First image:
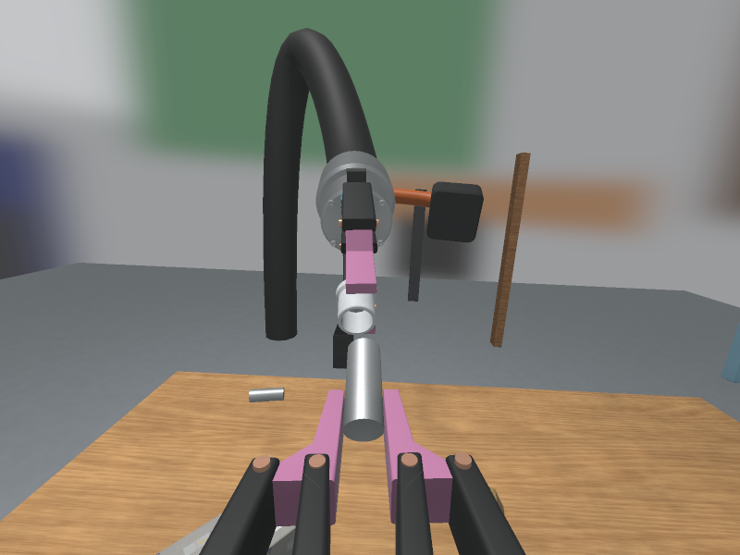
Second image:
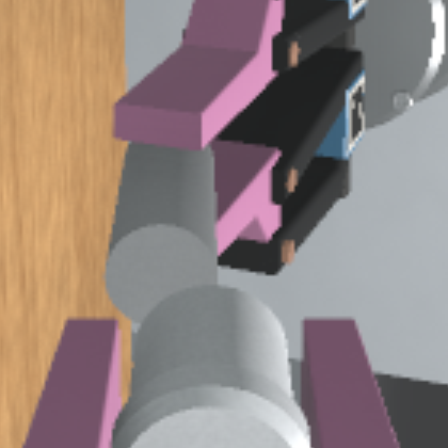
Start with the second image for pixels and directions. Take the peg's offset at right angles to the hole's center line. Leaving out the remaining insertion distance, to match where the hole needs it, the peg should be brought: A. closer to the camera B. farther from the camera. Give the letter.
B
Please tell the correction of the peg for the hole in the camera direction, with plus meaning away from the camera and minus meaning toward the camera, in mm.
+2.7 mm
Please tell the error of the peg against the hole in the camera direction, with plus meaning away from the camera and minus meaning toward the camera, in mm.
-2.7 mm
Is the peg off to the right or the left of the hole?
It's off to the left.
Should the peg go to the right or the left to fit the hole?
It should go to the right.
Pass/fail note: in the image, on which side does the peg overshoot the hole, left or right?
Left
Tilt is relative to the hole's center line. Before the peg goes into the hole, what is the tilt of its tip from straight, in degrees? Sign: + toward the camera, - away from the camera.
+2°
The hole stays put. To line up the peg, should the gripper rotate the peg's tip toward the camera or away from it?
Rotate the tip 2° away from the camera.
